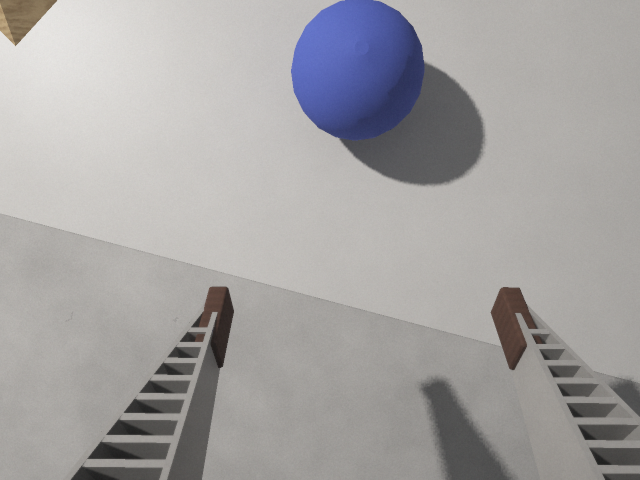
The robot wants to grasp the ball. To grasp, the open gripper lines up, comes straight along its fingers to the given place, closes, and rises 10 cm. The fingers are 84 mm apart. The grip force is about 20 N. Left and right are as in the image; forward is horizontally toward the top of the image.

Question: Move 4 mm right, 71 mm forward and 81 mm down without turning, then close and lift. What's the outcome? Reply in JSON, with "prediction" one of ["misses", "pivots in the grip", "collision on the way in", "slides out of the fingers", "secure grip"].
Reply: {"prediction": "slides out of the fingers"}
